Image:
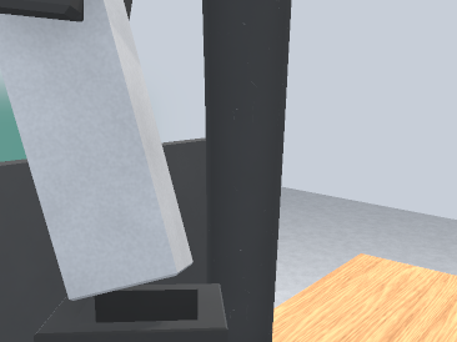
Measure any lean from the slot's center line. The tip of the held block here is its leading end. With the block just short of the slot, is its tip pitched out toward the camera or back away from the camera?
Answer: Out toward the camera
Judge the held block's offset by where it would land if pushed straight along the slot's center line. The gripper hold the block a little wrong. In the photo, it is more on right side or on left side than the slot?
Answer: Left side
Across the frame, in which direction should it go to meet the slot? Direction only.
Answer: right
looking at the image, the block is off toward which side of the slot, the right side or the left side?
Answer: the left side
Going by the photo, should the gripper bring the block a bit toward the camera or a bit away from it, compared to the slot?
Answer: A bit toward the camera, 2 mm.
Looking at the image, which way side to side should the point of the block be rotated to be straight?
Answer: Left
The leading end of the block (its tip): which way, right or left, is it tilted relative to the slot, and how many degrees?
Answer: Right, 13°
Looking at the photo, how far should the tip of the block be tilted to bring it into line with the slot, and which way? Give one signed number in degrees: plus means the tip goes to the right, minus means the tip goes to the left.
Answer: -13°
